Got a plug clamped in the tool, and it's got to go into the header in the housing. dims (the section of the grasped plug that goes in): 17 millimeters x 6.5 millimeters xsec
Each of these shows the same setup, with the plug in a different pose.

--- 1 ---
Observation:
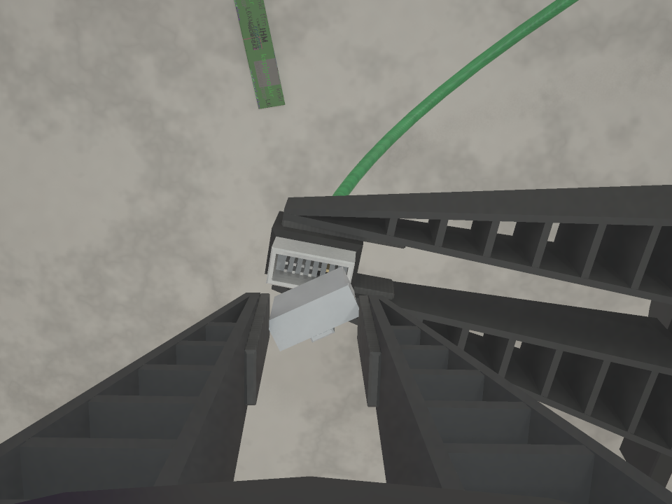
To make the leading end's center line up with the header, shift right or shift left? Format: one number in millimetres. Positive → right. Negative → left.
-2

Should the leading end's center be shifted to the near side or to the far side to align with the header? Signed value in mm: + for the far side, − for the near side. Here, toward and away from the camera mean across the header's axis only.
-1

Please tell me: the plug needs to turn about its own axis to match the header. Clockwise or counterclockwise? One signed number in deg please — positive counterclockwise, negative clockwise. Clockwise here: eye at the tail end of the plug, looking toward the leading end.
-35

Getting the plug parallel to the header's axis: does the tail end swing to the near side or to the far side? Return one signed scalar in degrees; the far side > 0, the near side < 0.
8
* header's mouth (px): (309, 273)

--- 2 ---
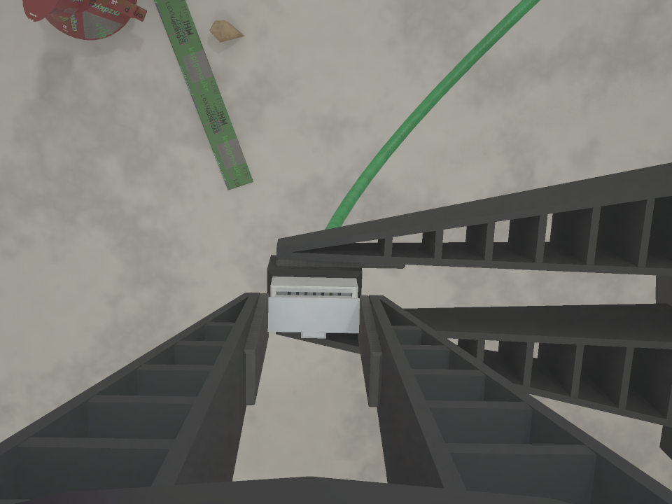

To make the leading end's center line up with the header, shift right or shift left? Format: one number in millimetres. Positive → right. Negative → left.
0

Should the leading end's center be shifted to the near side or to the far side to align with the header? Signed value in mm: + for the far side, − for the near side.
0

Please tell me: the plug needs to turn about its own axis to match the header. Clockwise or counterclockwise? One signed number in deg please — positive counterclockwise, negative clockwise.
0

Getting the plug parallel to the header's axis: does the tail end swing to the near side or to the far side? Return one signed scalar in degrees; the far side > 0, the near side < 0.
15
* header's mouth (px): (313, 306)

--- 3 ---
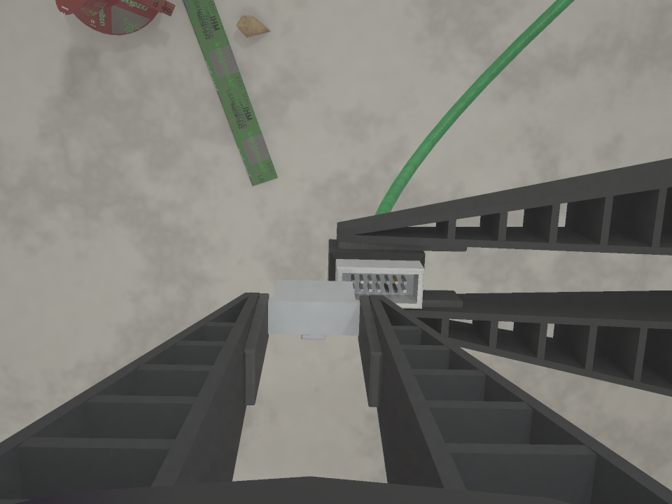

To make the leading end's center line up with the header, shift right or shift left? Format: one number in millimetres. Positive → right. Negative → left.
15

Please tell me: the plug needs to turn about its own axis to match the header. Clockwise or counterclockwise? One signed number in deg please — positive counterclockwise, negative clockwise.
0

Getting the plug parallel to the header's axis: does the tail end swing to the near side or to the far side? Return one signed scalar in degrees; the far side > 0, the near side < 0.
0
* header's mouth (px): (379, 288)

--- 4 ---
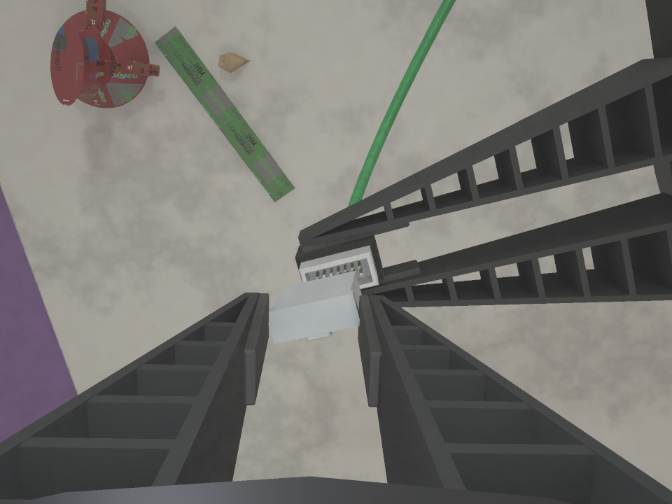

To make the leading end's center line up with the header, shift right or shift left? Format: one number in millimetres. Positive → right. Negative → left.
4

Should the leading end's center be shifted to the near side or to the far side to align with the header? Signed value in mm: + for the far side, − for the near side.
5

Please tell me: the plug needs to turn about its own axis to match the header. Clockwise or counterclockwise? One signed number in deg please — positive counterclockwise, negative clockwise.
0

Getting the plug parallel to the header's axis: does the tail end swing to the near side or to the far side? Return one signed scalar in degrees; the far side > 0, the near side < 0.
-1
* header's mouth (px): (338, 277)

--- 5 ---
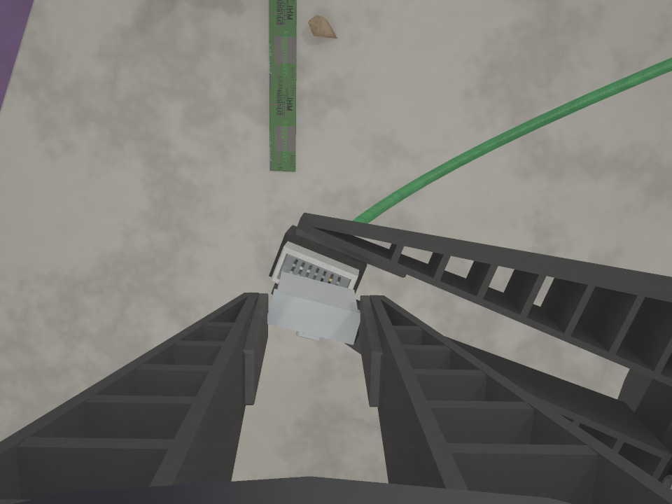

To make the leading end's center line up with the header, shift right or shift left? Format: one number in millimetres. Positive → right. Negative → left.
-2

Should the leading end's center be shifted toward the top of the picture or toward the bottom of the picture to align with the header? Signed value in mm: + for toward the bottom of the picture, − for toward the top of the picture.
0

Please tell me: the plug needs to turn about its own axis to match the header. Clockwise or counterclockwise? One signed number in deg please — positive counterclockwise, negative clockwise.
-6

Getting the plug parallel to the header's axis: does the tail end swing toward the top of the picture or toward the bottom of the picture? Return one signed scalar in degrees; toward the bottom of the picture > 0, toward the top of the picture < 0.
-3
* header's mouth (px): (313, 279)

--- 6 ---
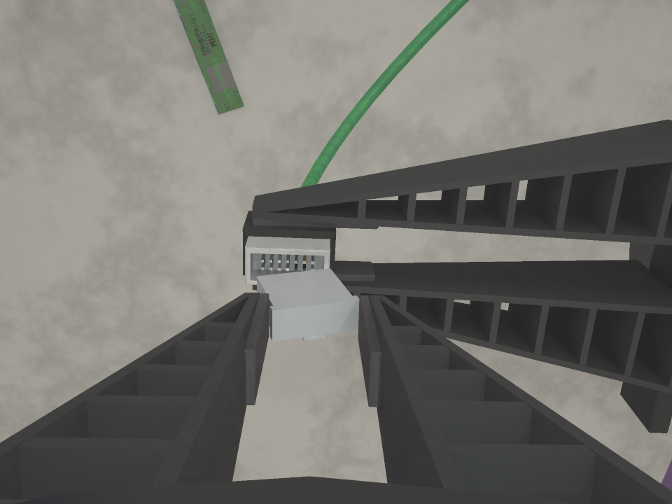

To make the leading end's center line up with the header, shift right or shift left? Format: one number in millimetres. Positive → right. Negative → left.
-2

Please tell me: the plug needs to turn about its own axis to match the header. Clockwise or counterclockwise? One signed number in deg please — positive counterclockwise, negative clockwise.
-1
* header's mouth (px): (287, 268)

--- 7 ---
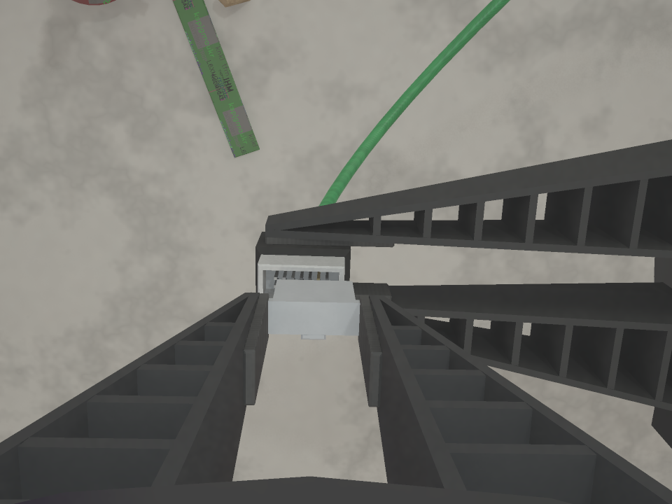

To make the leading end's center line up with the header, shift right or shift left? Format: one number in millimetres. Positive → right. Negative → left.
-3

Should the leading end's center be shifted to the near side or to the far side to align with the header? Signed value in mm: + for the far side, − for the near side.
0

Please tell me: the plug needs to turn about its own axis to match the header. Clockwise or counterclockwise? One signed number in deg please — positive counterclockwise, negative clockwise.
0

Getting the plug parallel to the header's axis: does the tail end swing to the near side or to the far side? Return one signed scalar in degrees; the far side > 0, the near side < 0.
3
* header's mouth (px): (300, 285)

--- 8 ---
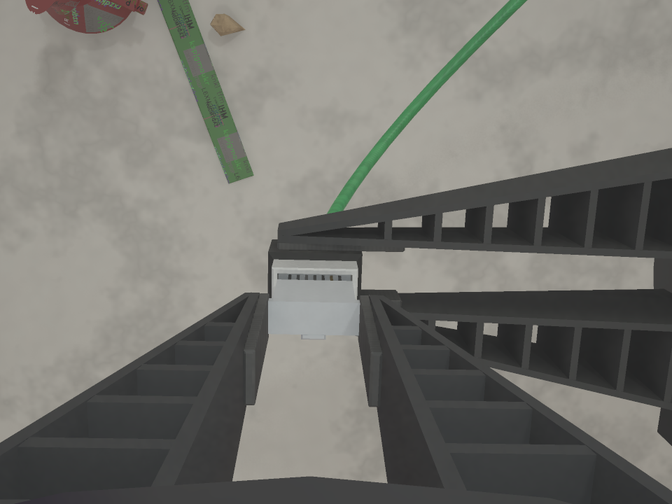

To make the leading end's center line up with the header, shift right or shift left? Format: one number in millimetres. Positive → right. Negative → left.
0

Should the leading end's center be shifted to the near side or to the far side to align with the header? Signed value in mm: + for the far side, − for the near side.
0

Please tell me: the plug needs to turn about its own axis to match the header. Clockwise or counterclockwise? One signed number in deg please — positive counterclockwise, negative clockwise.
0

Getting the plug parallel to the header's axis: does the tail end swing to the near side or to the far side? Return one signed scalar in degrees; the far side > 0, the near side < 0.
0
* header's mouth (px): (314, 288)
